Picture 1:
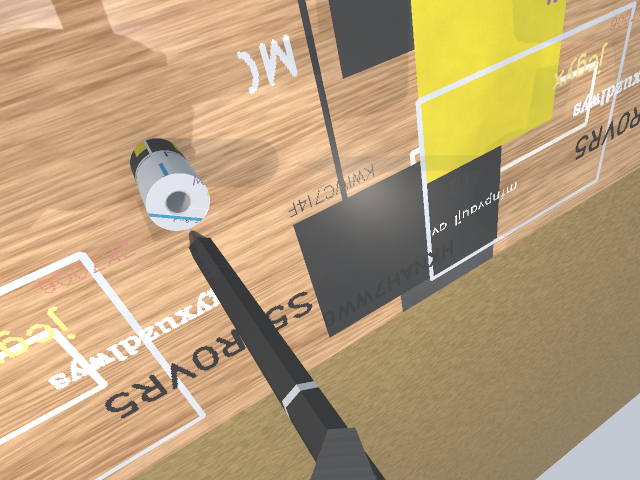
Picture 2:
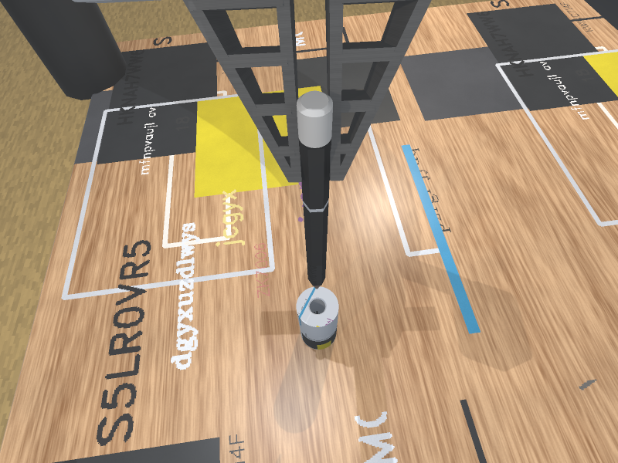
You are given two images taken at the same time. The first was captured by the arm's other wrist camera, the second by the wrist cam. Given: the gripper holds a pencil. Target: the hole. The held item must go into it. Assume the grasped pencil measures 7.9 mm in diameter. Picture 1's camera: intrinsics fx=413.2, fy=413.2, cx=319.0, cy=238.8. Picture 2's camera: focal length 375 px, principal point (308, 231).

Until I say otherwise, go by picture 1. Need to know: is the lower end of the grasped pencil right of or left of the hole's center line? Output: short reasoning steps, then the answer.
Leading end at (189, 229), hole at (179, 202)
Gap along the axis ≈ 21.1 mm
Pushed straight in, it lands at (176, 203)
Its miss has a component of 2.9 px left
Scale that way ≈ 2.87 px/mm
Offset = 2.9 / 2.87 = 1.0 mm
Final answer: left

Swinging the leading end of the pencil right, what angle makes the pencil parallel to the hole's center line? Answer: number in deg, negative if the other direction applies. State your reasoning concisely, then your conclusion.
Leading end at (189, 229)
50 mm back along its center line: (248, 318)
If it were straight, that would be at (239, 324)
The difference has a component of 10.7 px right
At about 4.47 px/mm, that's 10.7 / 4.47 = 2.4 mm
Its tail end leans asin(2.4 / 50) = 3° that way, so its leading end points left
Final answer: 3
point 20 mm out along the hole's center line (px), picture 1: (192, 227)
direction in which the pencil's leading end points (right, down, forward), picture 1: [-0.51, -0.43, 0.75]
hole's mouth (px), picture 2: (317, 306)
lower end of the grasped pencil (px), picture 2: (316, 288)
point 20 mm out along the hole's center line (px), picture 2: (316, 291)
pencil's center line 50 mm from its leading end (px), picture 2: (316, 240)
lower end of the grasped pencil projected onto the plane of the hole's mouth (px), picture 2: (317, 304)

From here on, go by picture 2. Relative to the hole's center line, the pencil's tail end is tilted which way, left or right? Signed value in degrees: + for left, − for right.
-1

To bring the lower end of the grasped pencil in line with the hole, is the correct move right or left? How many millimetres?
left, 0.1 mm

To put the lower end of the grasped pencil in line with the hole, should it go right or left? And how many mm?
left, 0.1 mm
